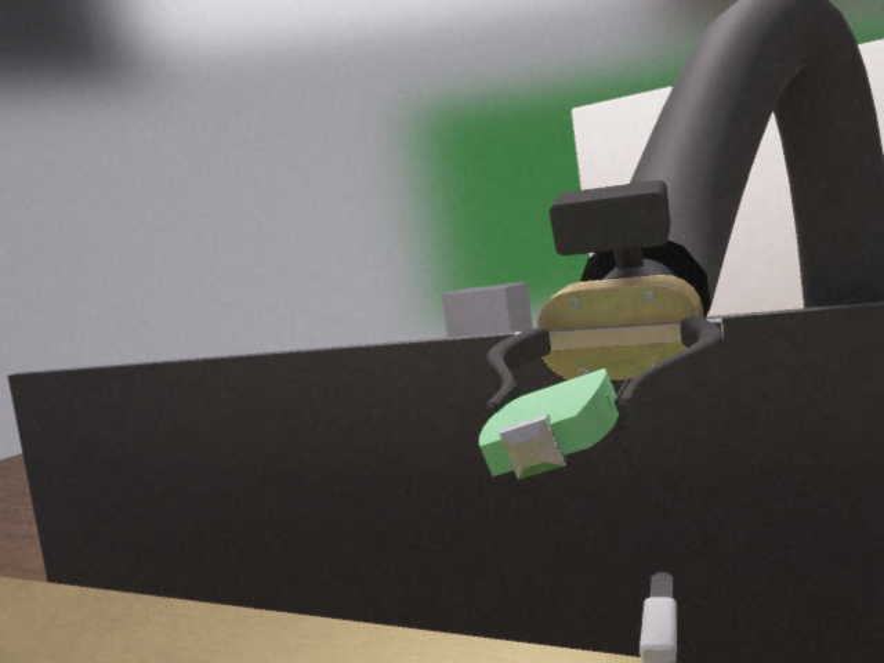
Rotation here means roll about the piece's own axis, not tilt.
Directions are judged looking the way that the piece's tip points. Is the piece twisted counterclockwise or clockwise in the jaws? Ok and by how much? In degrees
clockwise, 16°
